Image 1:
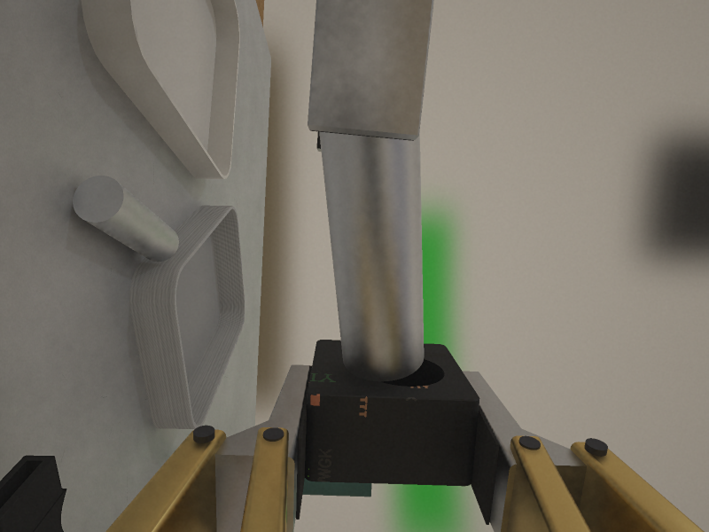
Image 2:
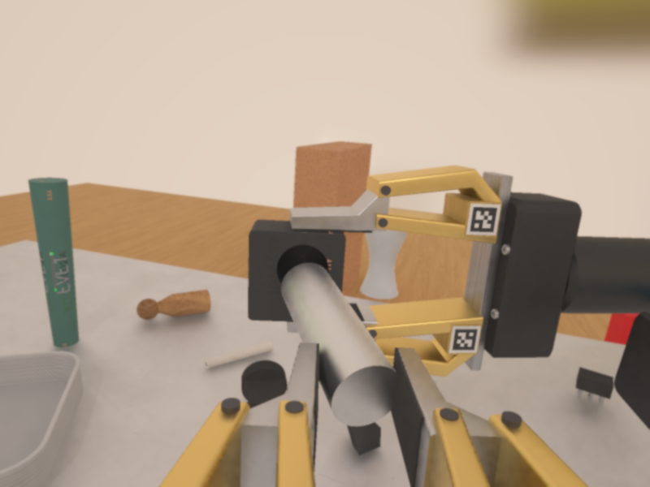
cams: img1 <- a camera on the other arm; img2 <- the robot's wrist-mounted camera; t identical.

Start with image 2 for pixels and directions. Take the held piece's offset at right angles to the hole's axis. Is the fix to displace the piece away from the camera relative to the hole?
No
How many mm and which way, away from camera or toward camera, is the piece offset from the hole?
6.3 mm away from the camera.
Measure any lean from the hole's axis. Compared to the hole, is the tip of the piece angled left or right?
Left.
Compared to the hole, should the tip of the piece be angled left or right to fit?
Right.
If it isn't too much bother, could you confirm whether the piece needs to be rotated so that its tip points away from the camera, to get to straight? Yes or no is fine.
Yes
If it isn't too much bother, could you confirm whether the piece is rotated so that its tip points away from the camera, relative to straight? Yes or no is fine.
No
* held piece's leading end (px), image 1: (383, 355)
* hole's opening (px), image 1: (402, 369)
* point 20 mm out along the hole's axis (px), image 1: (406, 303)
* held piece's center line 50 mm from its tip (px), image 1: (372, 186)
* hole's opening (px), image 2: (302, 269)
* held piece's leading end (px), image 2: (306, 285)
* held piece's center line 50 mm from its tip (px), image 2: (341, 350)
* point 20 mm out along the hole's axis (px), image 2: (302, 284)
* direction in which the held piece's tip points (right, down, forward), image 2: [-0.30, -0.38, 0.88]
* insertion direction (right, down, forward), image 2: [-0.05, -0.26, 0.97]
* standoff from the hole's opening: 4.6 mm
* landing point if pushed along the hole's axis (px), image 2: (306, 282)
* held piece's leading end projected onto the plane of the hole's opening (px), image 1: (382, 370)
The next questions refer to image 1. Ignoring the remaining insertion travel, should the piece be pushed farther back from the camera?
Yes.
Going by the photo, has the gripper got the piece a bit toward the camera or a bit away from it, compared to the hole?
A bit toward the camera, 2.6 mm.
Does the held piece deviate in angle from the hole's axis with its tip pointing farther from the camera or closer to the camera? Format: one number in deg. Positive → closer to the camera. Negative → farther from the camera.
-16
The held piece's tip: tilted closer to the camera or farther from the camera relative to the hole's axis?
farther
